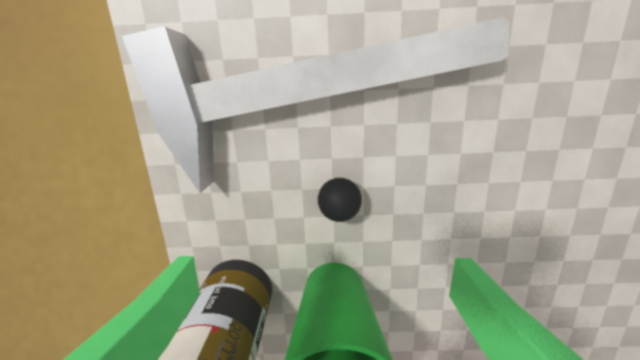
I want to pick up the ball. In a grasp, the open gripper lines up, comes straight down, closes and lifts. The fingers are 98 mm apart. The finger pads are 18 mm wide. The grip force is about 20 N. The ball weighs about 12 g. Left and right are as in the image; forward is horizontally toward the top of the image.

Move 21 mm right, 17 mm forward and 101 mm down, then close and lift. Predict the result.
The fingers miss it, and close on air.
